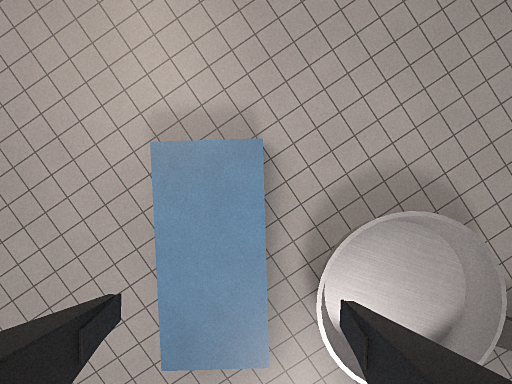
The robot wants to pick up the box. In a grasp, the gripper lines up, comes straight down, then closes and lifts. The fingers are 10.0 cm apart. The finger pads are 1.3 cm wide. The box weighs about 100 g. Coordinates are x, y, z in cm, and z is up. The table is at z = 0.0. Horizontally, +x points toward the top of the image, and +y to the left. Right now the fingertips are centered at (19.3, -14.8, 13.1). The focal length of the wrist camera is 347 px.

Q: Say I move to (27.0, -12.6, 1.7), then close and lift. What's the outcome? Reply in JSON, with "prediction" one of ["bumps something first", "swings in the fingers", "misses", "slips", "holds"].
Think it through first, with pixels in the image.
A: Open fingertips: (147, 150) and (277, 153)
Their height above the table: 1.7 cm
Way in: clear.
The fingers overlap it by 1.1 cm from their tips.
Width at the pads: 8.3 cm
Once gripped, the pads press on it head-on.
Weight: about 100 g
Center of mass: (213, 252), 8.0 cm horizontally from the middle of where it's gripped
The pads can hold that.
Answer: {"prediction": "holds"}

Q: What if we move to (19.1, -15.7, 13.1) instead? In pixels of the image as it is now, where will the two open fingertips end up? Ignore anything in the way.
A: (139, 309) and (357, 316)

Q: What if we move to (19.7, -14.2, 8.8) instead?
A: (139, 270) and (311, 275)

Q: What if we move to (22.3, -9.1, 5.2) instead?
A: (82, 216) and (229, 220)

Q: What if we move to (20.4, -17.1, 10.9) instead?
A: (182, 268) and (374, 273)

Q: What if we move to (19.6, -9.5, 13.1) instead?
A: (5, 300) and (223, 306)

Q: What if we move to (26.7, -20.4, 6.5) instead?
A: (247, 151) and (405, 156)

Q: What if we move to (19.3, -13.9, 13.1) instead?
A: (102, 306) and (320, 312)
